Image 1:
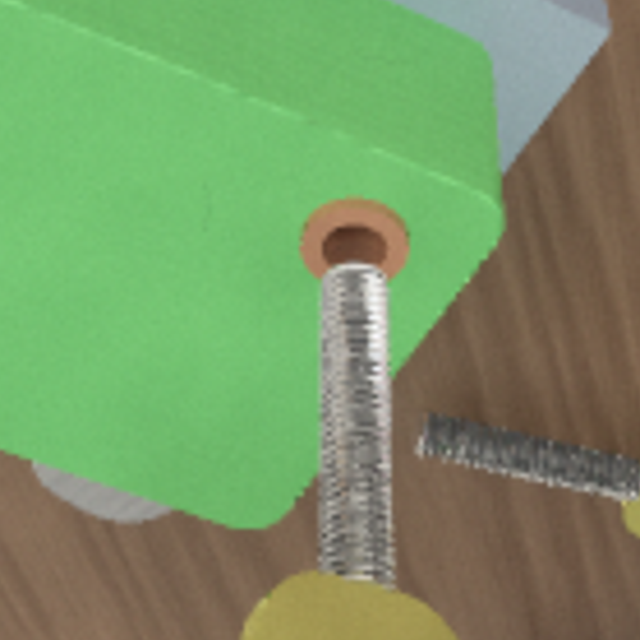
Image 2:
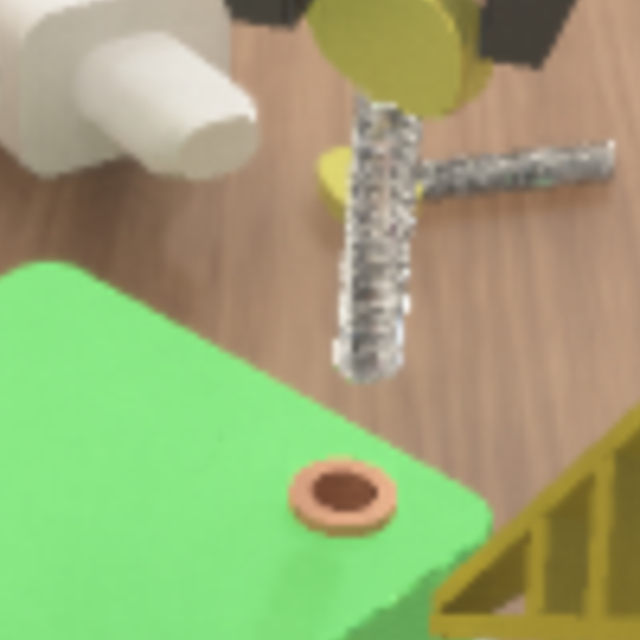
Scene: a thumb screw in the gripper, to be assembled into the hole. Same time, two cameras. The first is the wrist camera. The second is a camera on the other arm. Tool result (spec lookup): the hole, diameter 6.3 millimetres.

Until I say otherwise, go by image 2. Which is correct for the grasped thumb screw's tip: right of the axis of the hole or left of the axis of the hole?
right
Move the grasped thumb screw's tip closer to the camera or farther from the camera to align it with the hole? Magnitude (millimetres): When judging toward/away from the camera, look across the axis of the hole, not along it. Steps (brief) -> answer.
Image 2: tip at (367, 365), hole at (343, 491)
Image 1: tip at (354, 281), hole at (354, 249)
Let g be the gap along the axis, d the offset away from image 2's camera, and s the offset to the right in image 2
s ≈ 1.2 mm
In image 2 it looks 11.9 mm out along the axis: 0.79 g + 0.62 d = 11.9
In image 1 it looks 2.8 mm out along the axis: 0.68 g - 0.72 d - 0.14 s = 2.8
Solving: g = 10.5 mm, d = 5.8 mm
Answer: 5.8 mm closer
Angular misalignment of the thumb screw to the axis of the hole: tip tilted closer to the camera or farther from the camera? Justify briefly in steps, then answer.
If it were straight, the thumb screw would be seen about 55° from end-on
It's seen about 48° from end-on
Its rear end leans 55 - 48 = 7° closer to the camera, so its tip points farther from the camera
Answer: farther
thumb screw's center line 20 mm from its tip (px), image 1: (355, 473)
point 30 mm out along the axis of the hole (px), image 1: (349, 497)
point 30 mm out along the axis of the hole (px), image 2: (366, 217)
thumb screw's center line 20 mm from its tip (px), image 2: (381, 194)
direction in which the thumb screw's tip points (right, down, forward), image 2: [-0.07, 0.66, 0.75]
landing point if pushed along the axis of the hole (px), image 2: (359, 455)
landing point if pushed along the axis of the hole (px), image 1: (356, 202)
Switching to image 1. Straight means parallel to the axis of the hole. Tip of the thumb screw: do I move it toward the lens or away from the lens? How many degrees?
Away from the lens, 7°
